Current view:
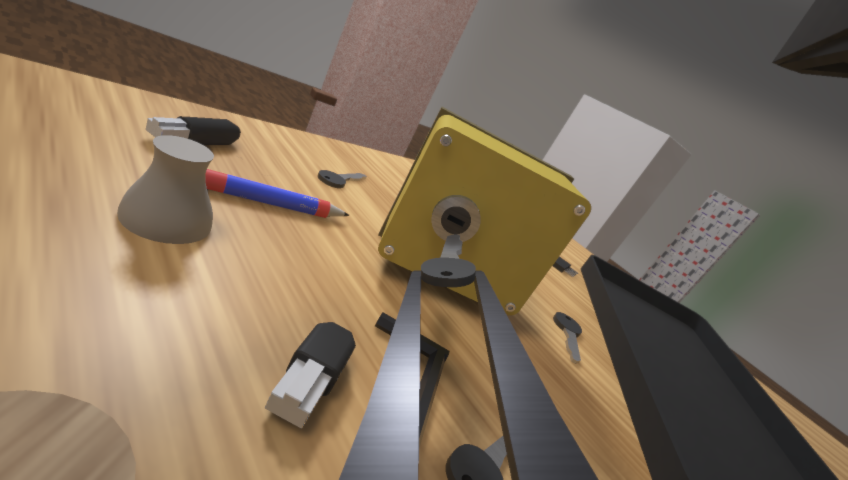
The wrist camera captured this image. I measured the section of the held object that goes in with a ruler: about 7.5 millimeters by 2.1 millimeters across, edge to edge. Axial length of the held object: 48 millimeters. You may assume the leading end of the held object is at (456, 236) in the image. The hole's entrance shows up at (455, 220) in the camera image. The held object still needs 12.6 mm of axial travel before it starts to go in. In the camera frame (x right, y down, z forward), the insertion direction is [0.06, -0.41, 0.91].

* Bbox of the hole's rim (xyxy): [446, 214, 465, 226]
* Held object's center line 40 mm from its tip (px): (447, 272)
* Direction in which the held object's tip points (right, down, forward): [0.15, -0.31, 0.94]
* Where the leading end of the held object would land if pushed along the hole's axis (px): (456, 225)
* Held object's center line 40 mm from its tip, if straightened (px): (458, 284)
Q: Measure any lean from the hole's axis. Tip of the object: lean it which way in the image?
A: Left
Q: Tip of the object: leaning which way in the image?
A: Right
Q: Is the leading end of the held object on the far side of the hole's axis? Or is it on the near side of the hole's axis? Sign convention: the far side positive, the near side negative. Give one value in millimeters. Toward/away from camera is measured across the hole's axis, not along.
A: 2.6
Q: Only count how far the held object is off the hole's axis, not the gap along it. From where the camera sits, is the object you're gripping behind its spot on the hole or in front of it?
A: Behind
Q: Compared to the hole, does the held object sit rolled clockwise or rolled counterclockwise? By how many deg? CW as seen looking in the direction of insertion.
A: Counterclockwise, 26°
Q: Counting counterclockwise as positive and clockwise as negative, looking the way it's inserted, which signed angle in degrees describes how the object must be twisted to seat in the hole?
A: -26°
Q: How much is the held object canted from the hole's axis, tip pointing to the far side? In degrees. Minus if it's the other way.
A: 6
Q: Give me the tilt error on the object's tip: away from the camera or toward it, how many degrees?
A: Away from the camera, 6°
